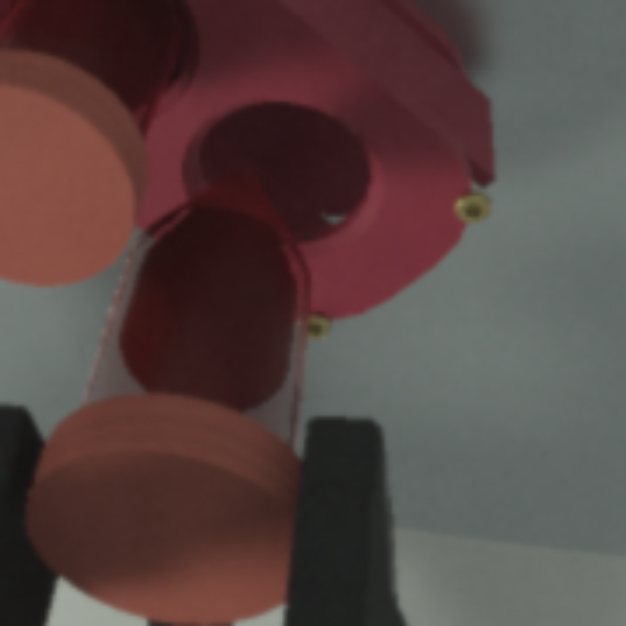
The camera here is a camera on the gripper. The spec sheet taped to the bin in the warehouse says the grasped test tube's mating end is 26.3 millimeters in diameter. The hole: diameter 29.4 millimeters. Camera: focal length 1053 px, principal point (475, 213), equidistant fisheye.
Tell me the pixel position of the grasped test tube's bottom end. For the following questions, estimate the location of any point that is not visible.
(240, 188)
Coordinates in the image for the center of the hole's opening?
(281, 183)
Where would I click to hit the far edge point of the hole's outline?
(266, 249)
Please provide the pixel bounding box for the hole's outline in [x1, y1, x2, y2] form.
[193, 108, 370, 251]
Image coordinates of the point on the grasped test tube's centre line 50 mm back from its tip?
(189, 424)
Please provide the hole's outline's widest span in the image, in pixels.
178 px
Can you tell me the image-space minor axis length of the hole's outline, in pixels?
141 px
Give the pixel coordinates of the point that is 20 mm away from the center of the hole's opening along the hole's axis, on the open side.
(265, 265)
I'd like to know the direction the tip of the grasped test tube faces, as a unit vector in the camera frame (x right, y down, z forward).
[-0.05, -0.58, 0.81]
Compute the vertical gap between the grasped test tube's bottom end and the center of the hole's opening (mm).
7.1 mm
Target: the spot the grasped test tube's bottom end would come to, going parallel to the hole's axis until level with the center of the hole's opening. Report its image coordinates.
(246, 162)
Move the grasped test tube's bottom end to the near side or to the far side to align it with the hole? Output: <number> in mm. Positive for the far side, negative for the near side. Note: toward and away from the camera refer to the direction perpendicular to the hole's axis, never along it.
+2.7
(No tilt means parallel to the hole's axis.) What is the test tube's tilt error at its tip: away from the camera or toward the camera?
The tip is off by 3.7° away from the camera.
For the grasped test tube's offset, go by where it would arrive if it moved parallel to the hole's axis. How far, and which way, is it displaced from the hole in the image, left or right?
6.3 mm left
